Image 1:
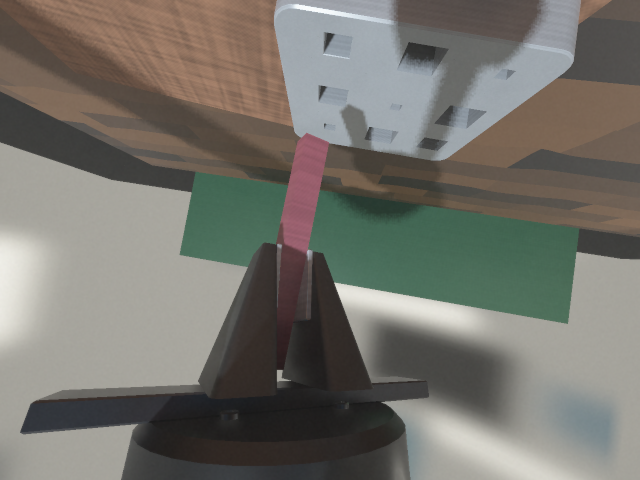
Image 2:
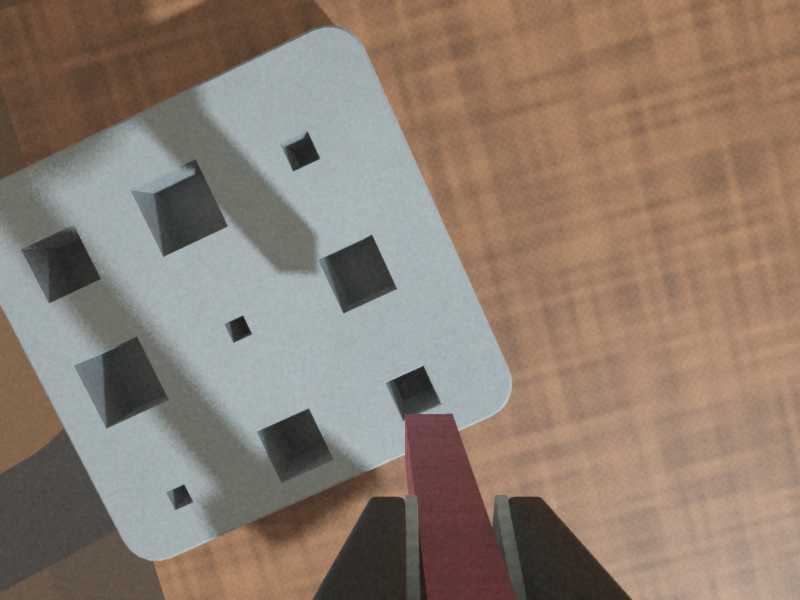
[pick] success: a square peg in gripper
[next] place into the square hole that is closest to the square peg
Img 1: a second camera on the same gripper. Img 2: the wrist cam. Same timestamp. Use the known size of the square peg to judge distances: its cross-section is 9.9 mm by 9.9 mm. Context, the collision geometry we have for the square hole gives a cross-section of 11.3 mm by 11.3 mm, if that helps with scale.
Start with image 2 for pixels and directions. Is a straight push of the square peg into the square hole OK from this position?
Not yet. Tilt the square peg's tail end 2.5° left, pivoting on its tip. Turn it 24.7° counterclockwise, as seen from its tail end. Shift the square peg 3 mm left and 1 mm down in the image. Then guide it straight in.

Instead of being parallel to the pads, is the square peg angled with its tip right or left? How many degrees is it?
Left, 1.7°

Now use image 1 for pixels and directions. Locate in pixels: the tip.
[313, 141]

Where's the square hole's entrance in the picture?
[337, 46]

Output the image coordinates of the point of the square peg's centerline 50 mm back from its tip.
[288, 262]

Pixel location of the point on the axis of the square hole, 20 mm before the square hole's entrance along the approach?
[329, 92]

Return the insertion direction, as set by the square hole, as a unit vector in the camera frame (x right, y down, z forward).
[0.17, -0.98, 0.05]

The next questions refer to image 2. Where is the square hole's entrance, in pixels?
[413, 393]

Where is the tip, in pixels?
[428, 436]

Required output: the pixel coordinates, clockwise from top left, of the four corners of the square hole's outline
[385, 383], [423, 365], [440, 403], [402, 420]

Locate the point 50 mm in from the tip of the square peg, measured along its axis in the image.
[454, 557]

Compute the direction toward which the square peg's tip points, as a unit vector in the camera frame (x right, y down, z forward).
[-0.03, -0.14, 0.99]

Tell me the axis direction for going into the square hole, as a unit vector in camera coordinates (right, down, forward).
[0.01, -0.11, 0.99]

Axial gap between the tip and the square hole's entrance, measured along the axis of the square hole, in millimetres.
42 mm

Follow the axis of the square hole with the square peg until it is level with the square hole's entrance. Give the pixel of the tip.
[424, 389]

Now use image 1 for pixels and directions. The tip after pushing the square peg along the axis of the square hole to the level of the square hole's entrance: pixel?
[329, 44]

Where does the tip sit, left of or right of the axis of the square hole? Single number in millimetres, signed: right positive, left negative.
-3
